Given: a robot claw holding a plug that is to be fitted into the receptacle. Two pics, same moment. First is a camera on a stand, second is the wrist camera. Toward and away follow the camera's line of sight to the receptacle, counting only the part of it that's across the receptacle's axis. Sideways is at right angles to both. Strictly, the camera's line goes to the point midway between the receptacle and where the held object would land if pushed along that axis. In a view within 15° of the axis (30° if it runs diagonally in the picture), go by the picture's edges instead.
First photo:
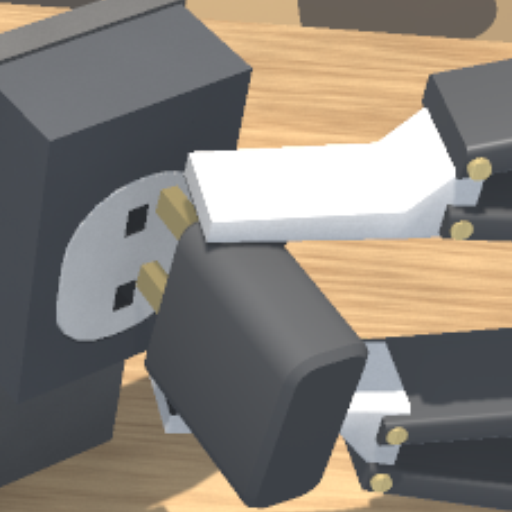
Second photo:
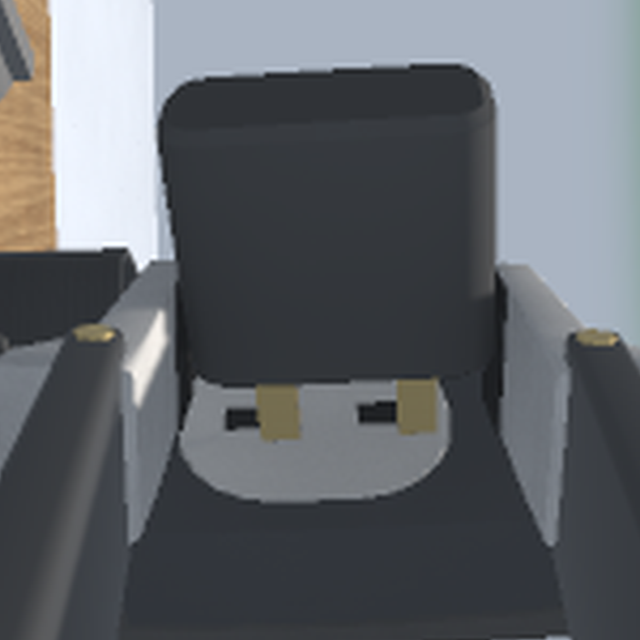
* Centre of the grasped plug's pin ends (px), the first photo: (154, 235)
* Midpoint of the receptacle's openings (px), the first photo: (130, 258)
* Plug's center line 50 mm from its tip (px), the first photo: (282, 399)
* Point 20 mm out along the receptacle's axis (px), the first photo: (185, 316)
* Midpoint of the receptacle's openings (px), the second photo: (314, 415)
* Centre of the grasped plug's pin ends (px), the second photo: (349, 431)
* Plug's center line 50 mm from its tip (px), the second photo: (329, 159)
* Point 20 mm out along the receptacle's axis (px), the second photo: (311, 325)
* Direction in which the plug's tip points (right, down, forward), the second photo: [0.08, 0.83, 0.55]
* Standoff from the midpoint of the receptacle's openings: 1.0 mm
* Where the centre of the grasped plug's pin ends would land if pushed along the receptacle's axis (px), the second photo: (349, 435)
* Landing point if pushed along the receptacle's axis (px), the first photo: (152, 232)
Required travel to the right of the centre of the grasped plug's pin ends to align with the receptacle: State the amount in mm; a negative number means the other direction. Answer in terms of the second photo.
-5.8
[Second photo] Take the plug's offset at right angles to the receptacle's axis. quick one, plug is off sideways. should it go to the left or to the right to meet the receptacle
to the left
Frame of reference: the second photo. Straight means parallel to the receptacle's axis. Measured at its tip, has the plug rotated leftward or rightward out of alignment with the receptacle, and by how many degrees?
Rightward, 3°
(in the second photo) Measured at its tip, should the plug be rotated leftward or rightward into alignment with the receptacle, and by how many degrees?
Leftward, 3°
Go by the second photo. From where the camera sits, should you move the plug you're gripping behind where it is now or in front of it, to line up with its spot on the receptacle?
Behind
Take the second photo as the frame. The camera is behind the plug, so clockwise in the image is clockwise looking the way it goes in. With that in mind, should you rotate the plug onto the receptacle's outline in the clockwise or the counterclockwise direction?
Rotate it in the counterclockwise direction.
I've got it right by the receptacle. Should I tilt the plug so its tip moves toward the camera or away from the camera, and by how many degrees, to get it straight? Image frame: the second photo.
Tip away from the camera, 5°
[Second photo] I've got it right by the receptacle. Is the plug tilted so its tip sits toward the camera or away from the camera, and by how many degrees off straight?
Tip toward the camera, 5°
